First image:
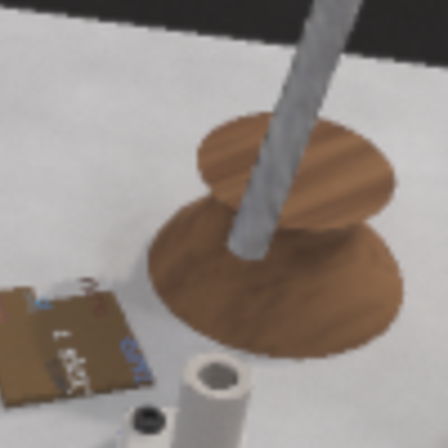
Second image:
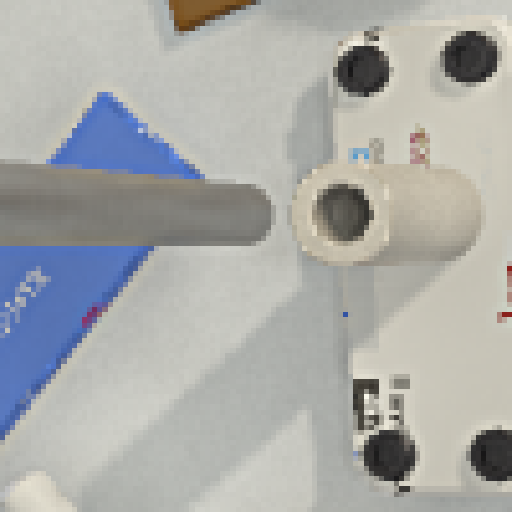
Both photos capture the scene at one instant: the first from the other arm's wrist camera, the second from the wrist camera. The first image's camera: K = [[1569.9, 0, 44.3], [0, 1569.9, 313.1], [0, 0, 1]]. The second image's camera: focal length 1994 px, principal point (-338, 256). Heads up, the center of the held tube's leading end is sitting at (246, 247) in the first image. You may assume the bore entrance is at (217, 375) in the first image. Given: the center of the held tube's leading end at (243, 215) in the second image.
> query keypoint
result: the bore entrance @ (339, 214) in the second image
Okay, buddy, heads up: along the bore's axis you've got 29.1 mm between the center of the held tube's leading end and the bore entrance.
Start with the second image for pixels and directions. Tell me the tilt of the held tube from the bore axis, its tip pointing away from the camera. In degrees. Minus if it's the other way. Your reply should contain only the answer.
+8

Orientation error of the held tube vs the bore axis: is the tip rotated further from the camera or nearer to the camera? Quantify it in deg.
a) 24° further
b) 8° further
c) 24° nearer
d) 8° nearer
b

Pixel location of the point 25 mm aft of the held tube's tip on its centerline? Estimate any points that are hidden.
(170, 211)

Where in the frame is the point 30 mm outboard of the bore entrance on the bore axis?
(231, 213)

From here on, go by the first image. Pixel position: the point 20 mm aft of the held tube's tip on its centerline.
(283, 148)

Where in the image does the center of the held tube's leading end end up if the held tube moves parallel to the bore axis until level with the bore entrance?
(223, 376)

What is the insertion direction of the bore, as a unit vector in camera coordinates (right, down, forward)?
[-0.06, 0.75, 0.66]

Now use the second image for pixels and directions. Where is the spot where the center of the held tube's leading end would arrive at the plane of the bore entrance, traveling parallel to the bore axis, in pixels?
(347, 215)
